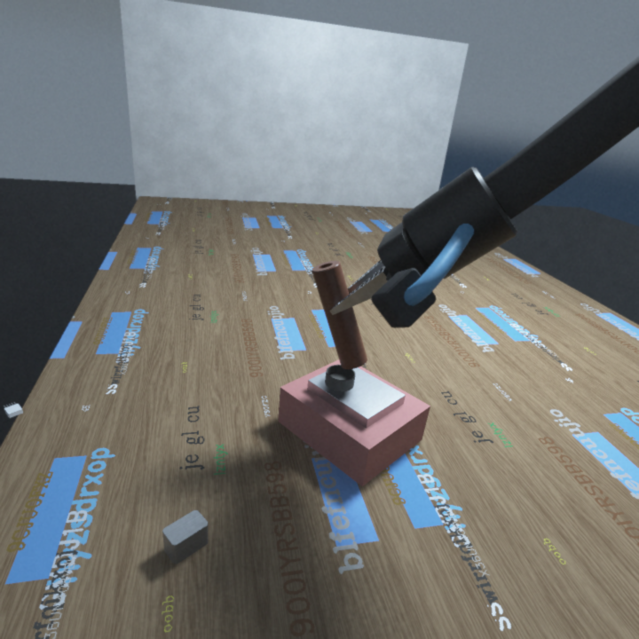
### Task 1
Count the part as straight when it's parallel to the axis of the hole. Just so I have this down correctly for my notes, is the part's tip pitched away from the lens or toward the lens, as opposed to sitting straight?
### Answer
Toward
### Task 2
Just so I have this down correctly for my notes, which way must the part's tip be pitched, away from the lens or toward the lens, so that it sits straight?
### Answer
Away
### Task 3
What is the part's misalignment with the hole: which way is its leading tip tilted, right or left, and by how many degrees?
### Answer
Right, 22.3 degrees
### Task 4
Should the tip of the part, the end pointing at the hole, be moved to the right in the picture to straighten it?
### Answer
No
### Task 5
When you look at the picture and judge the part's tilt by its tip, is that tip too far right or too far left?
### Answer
The tip is too far right.
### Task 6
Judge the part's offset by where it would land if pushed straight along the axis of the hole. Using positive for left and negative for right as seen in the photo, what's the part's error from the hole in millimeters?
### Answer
-13 mm
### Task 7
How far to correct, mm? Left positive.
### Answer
13 mm
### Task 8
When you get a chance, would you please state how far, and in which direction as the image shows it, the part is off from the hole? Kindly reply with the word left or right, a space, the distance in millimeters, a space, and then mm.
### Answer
right 13 mm
